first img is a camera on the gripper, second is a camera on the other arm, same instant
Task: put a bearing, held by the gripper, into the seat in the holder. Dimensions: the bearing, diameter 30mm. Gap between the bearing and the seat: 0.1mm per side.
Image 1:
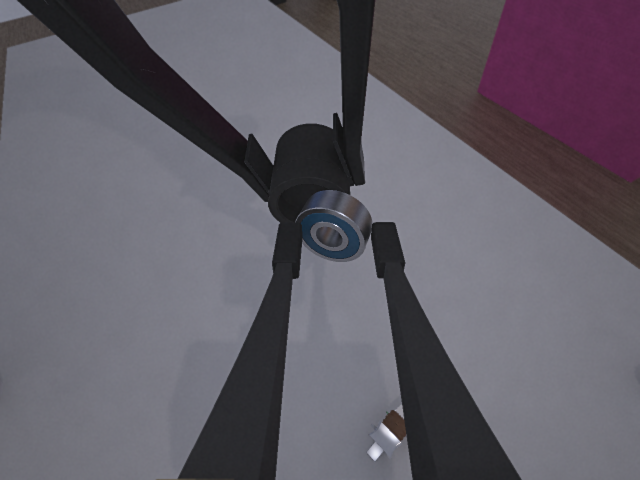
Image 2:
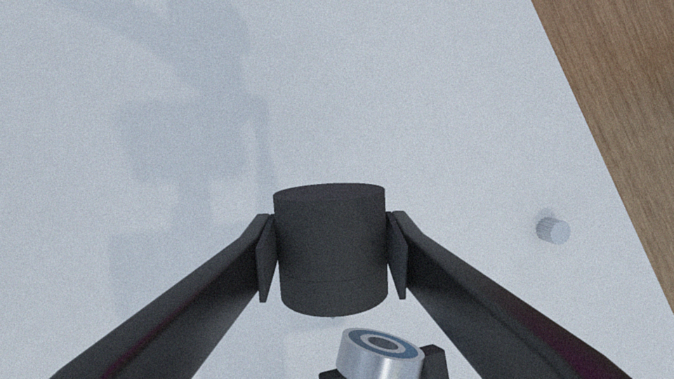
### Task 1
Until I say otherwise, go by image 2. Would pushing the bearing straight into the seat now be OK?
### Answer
No. Tilt the bearing's rear end 15° to the right and 13° away from the viewer, pivoting on its leading end. Shift the bearing 16.7 mm to the left and 7.1 mm away from the viewer. Then guide it straight in.
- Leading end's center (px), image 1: (337, 218)
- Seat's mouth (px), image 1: (309, 207)
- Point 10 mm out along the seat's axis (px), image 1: (308, 223)
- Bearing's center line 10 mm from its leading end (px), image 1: (330, 235)
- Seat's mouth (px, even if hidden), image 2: (334, 292)
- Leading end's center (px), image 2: (382, 343)
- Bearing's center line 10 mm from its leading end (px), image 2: (376, 370)
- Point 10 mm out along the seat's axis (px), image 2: (336, 317)
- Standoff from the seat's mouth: 16.9 mm
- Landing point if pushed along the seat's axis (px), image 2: (381, 298)
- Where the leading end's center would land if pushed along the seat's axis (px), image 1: (337, 189)
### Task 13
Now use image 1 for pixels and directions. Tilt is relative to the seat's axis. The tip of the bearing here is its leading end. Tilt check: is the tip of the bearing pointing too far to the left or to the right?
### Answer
right
